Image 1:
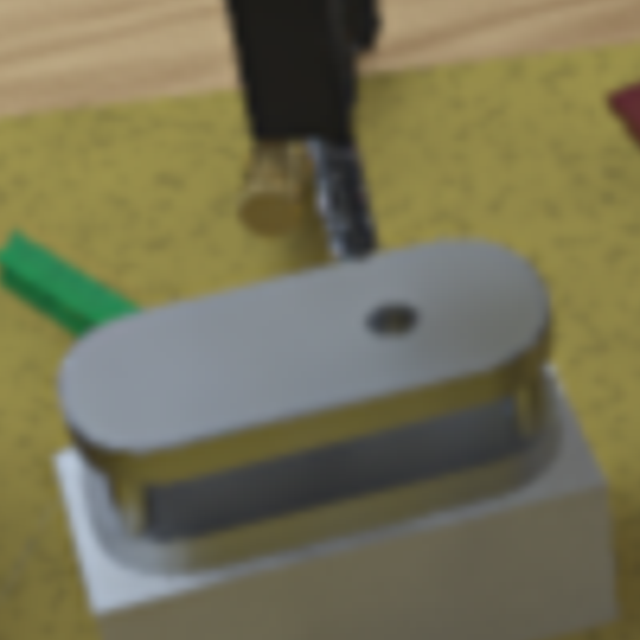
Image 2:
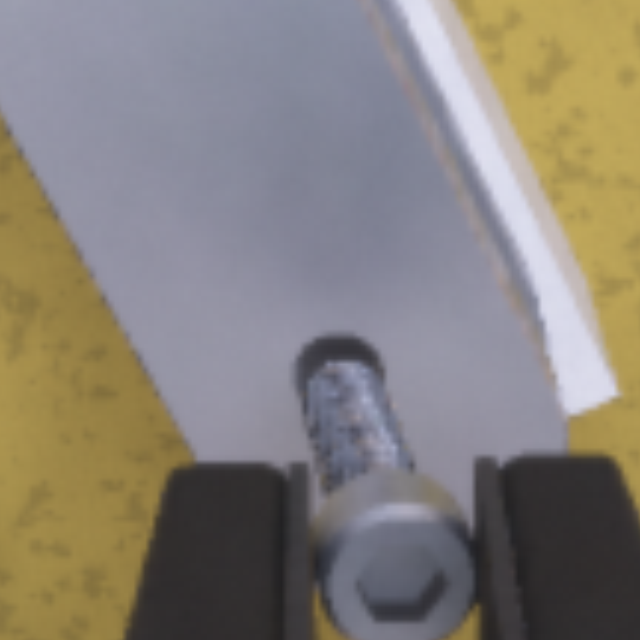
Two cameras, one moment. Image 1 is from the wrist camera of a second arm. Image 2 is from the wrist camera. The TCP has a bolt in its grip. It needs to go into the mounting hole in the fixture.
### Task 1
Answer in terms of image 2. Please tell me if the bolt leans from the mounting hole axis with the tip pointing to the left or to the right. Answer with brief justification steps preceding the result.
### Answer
Tip at [344, 400]
20 mm back along its center line: [383, 527]
If it were straight, that would be at [348, 556]
The difference has a component of 35.7 px to the right
At about 17.04 px/mm, that's 35.7 / 17.04 = 2.1 mm
Its tail end leans asin(2.1 / 20) = 6° that way, so its tip points to the left
Answer: left

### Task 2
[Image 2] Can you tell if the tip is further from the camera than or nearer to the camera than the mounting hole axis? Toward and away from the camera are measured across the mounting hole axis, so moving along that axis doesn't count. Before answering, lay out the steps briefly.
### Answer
Image 2: tip at [344, 400], mounting hole at [338, 375]
Image 1: tip at [356, 250], mounting hole at [392, 320]
Let g be the gap along the axis, d the offset away from image 2's camera, and s the offset to the right in image 2
s ≈ 0.3 mm
In image 2 it looks 1.7 mm out along the axis: 0.45 g + 0.89 d = 1.7
In image 1 it looks 8.8 mm out along the axis: 0.78 g - 0.15 d + 0.6 s = 8.8
Solving: g = 10.4 mm, d = -3.4 mm
Answer: nearer

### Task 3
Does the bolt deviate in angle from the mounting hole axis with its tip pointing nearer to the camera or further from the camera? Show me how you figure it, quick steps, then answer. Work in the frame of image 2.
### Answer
Tip at [344, 400]
20 mm back along its center line: [383, 527]
If it were straight, that would be at [348, 556]
The difference has a component of 26.9 px nearer to the camera
At about 14.79 px/mm, that's 26.9 / 14.79 = 1.8 mm
Its tail end leans asin(1.8 / 20) = 5° that way, so its tip points further from the camera
Answer: further
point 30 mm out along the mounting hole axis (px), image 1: [364, 117]
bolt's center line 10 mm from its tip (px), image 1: [341, 178]
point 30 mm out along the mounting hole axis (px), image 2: [344, 601]
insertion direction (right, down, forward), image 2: [0.02, -0.37, 0.93]
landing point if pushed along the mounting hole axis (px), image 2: [342, 334]
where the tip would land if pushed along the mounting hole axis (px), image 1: [366, 317]

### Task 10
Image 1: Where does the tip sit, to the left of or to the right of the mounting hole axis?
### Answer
left
